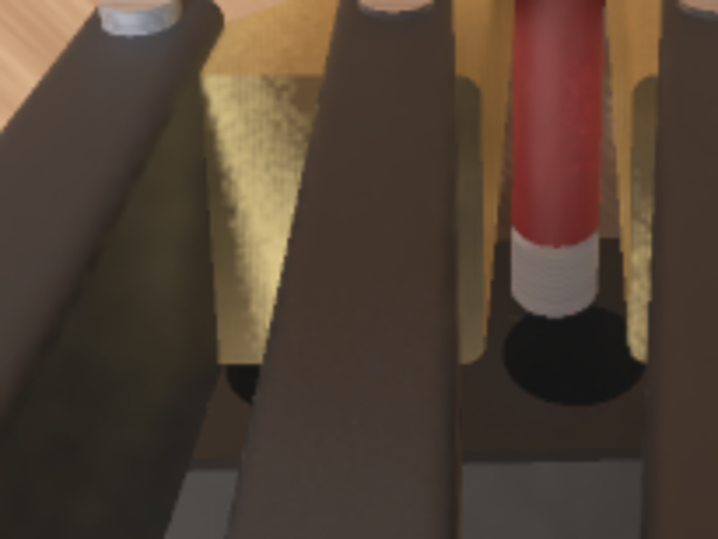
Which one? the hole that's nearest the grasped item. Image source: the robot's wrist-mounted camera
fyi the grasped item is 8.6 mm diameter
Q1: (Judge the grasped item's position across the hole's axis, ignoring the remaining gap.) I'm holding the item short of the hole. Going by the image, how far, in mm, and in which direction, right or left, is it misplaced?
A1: 2.1 mm, left
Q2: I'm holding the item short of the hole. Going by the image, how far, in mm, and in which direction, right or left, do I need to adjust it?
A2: 2.1 mm, right
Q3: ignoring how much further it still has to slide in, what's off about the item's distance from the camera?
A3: it's too far
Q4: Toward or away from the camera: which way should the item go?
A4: Toward the camera
